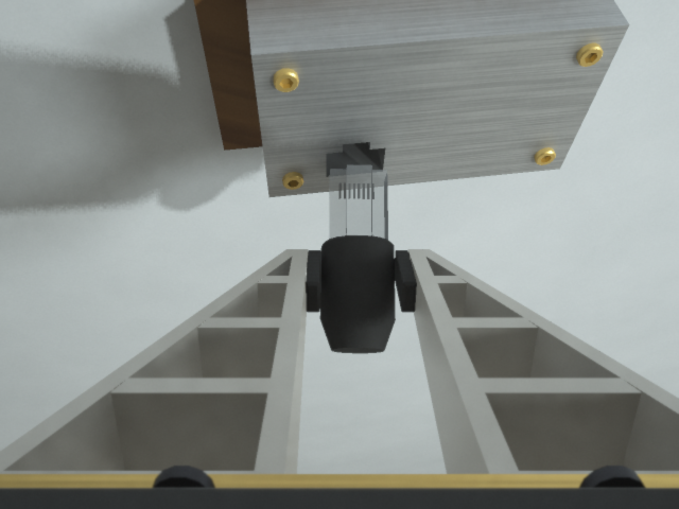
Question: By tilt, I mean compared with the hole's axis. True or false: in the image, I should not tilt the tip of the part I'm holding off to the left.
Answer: False
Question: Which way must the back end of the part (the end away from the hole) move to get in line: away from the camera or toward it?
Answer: Toward it
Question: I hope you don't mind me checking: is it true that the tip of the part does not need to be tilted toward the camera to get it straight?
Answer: Yes
